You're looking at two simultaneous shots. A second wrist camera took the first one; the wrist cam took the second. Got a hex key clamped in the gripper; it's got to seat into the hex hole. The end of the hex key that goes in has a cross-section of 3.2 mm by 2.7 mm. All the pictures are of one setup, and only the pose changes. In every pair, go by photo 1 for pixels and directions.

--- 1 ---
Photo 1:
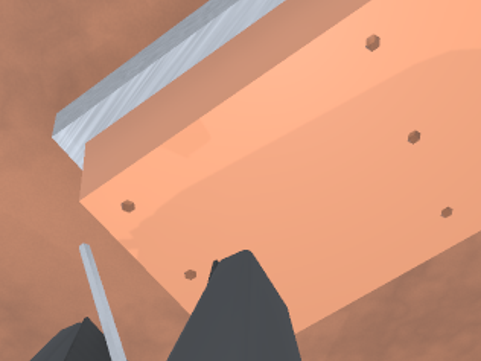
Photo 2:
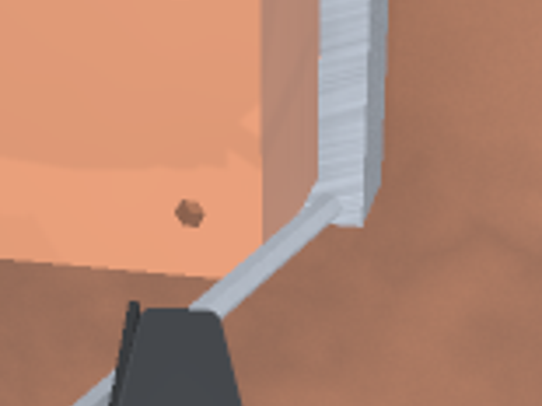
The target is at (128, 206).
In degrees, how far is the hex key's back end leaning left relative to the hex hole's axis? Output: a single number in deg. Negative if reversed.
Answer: -10
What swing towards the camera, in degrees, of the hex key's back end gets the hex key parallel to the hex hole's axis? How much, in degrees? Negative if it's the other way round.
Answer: -9

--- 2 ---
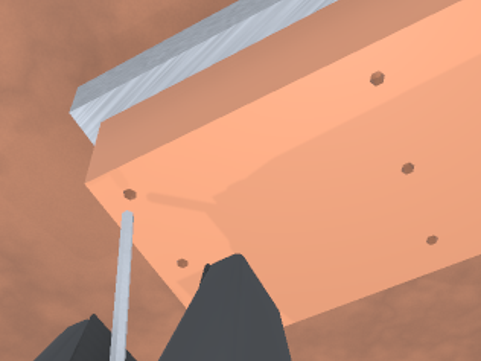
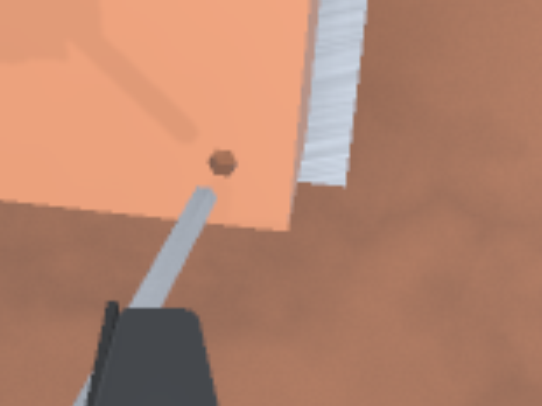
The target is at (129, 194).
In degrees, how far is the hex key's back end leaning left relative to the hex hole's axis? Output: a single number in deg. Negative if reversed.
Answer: -3
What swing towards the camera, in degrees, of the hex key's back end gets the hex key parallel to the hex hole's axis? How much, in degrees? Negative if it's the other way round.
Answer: -3

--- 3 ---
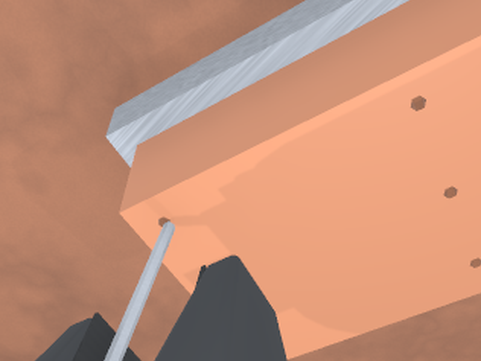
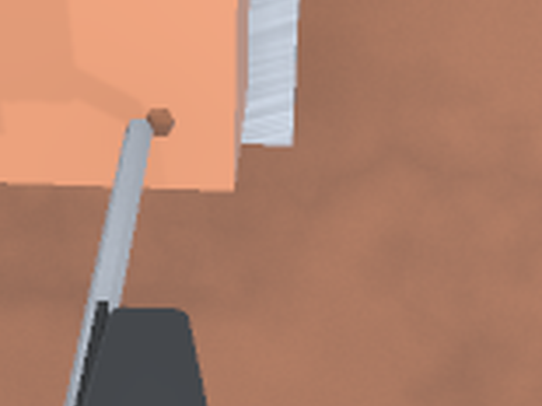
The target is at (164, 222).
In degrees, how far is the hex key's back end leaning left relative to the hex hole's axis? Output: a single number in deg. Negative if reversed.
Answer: 7
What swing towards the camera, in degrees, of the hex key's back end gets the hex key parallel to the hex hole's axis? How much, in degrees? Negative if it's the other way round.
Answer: -7

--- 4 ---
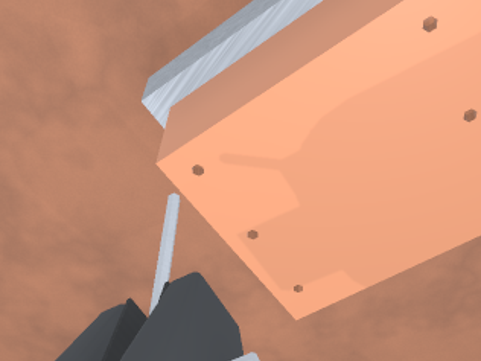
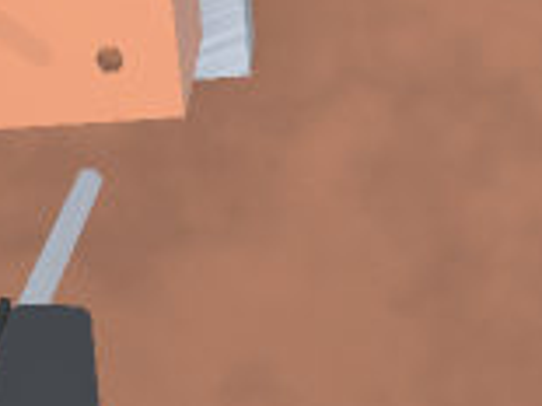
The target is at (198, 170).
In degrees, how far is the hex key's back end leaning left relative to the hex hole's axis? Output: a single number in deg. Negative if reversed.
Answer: -2
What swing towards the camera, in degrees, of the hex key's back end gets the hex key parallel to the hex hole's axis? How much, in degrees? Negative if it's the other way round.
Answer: -2

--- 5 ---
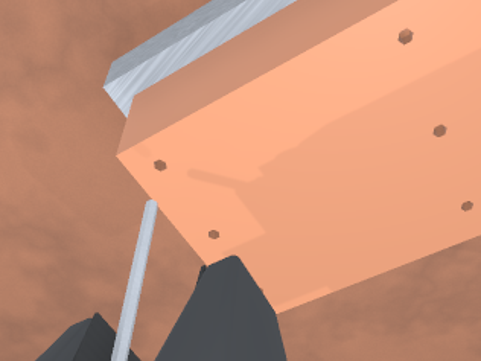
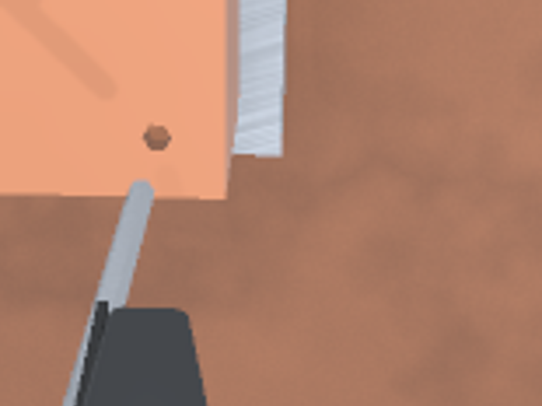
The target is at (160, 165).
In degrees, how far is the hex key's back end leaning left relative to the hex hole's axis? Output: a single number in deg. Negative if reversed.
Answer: 0
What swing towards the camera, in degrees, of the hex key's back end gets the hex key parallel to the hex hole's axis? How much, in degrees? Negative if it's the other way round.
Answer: 0

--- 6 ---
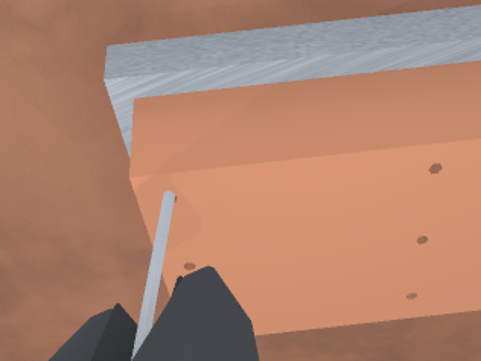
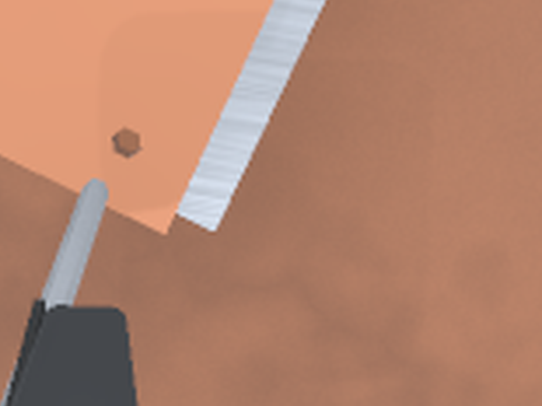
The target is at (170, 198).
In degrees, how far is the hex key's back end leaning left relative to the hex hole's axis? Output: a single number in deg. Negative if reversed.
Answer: 6
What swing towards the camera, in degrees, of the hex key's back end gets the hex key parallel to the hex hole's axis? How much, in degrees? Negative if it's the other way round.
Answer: -6
